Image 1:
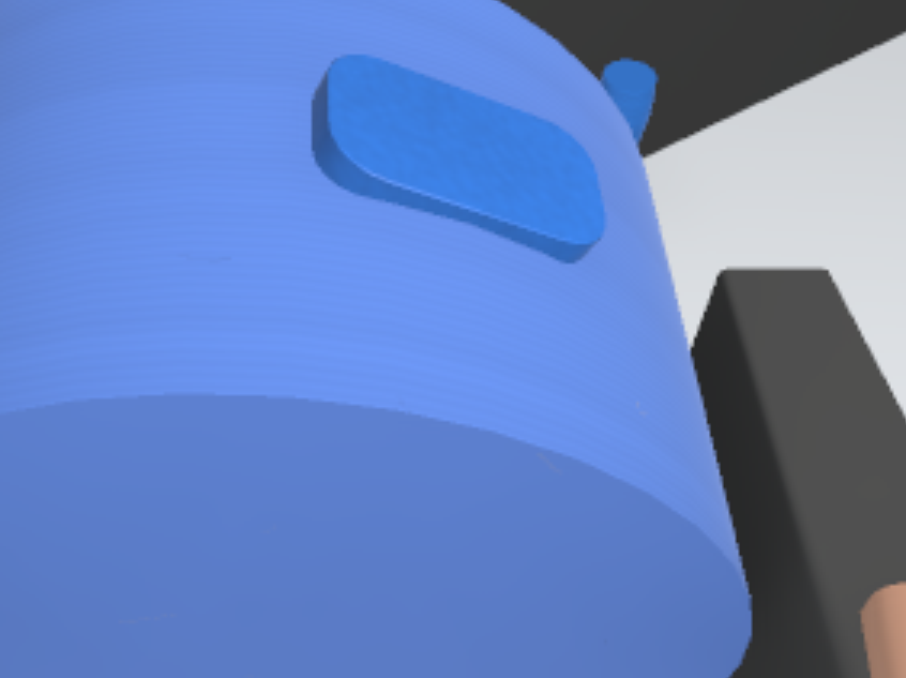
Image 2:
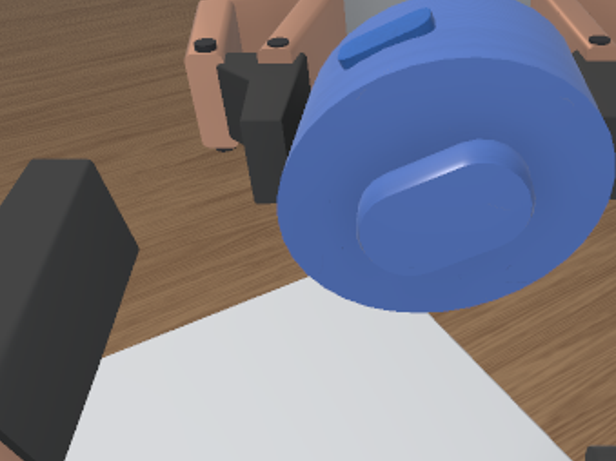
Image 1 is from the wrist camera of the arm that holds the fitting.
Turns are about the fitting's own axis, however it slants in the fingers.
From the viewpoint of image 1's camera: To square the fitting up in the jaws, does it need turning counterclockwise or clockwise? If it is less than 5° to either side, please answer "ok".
counterclockwise
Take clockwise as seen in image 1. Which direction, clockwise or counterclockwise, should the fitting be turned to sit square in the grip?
counterclockwise
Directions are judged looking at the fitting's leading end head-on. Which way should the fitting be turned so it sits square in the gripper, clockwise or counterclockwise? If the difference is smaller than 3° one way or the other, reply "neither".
clockwise
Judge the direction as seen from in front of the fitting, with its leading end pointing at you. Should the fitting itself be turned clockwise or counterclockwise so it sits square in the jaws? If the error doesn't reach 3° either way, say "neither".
clockwise
